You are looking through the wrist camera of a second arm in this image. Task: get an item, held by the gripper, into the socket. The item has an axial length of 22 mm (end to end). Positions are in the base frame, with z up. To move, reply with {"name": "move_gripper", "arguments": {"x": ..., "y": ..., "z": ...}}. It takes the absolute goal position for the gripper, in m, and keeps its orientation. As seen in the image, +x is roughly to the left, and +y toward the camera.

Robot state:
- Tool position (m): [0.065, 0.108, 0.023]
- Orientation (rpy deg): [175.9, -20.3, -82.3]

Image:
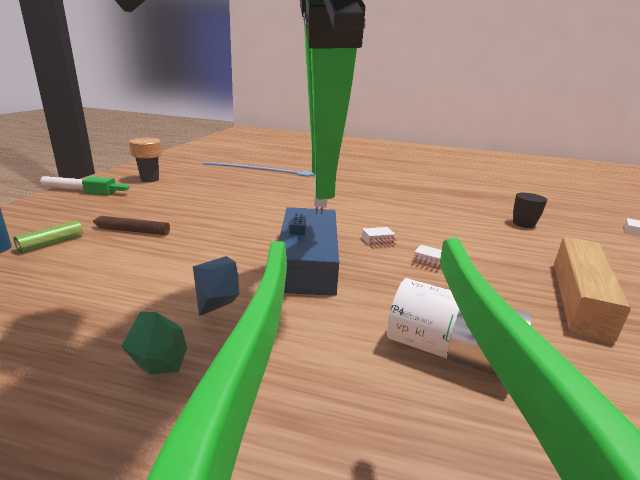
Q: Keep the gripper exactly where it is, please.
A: {"name": "move_gripper", "arguments": {"x": 0.065, "y": 0.108, "z": 0.023}}
